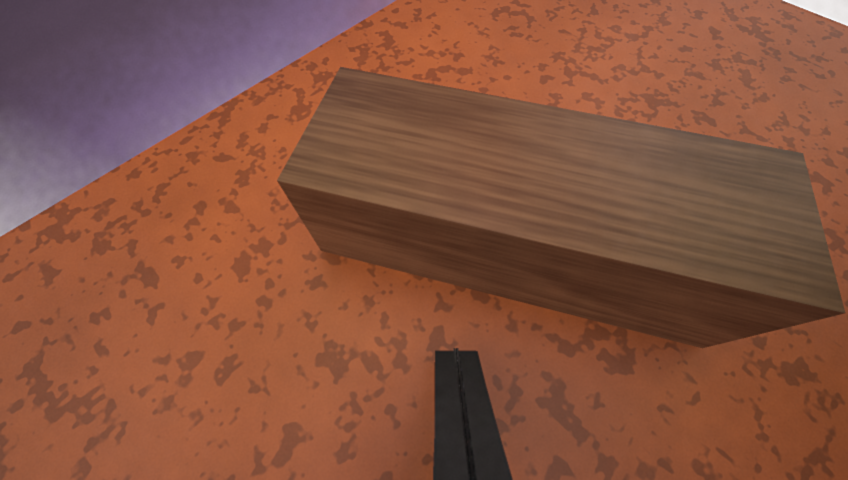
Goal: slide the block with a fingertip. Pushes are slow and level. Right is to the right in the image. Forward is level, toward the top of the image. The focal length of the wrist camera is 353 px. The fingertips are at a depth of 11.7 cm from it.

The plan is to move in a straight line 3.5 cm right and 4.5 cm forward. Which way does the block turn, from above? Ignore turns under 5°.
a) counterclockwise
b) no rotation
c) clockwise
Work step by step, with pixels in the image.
The push goes from (455, 361) to (541, 240).
In the image, it goes mostly up.
The center of mass is at (524, 209). Projected to the push's height, it's at (513, 232).
The push's line passes right of the center of mass.
Pushing up, right of the center of mass, turns it counterclockwise.
Answer: a

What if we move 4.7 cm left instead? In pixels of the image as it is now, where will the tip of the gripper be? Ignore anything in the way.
(312, 363)

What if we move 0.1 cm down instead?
(454, 362)

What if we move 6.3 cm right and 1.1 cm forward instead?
(634, 327)
